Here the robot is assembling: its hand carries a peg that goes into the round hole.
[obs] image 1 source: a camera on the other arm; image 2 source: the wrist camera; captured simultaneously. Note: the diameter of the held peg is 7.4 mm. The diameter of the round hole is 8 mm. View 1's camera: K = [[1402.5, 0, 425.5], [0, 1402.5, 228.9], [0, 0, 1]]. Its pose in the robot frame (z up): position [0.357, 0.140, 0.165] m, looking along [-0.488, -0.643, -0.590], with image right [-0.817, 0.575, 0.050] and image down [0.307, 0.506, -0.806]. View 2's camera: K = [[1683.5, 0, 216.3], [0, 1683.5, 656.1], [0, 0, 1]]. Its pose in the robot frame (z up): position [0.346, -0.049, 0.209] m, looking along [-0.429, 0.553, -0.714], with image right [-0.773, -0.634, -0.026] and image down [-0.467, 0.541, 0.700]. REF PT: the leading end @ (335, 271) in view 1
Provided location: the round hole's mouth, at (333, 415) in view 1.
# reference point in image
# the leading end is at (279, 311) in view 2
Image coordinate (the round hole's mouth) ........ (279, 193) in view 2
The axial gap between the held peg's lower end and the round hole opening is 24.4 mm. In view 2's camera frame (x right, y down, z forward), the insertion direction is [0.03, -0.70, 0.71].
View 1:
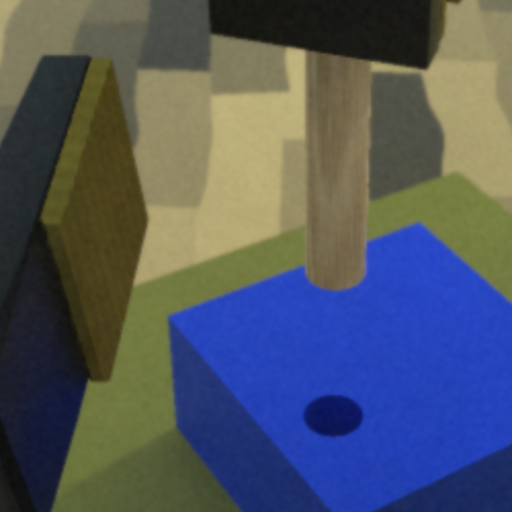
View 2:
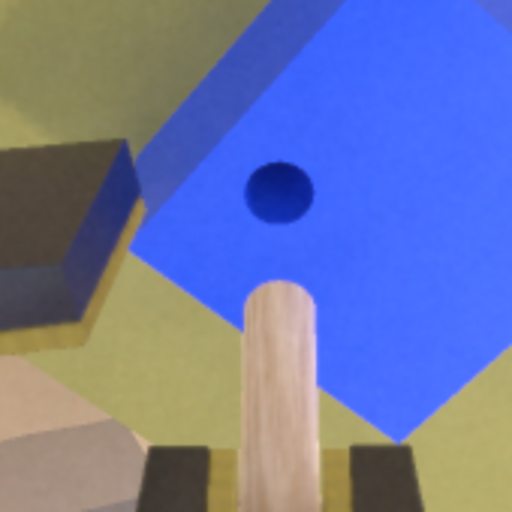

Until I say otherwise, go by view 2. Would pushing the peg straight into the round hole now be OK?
Yes. It's lined up and straight, so push it straight in.
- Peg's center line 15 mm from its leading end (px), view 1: (336, 170)
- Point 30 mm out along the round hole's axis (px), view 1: (335, 235)
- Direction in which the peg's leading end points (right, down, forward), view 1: [-0.05, 0.81, 0.59]
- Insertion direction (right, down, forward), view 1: [-0.05, 0.81, 0.59]
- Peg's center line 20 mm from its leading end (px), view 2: (279, 427)
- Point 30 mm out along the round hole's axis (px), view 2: (279, 342)
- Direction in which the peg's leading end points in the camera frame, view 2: [0.03, -0.70, 0.71]
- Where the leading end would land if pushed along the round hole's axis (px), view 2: (279, 193)
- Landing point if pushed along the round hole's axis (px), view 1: (333, 415)

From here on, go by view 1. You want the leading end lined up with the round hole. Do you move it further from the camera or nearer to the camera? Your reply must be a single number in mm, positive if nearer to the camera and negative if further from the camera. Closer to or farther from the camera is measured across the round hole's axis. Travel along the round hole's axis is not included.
0.0
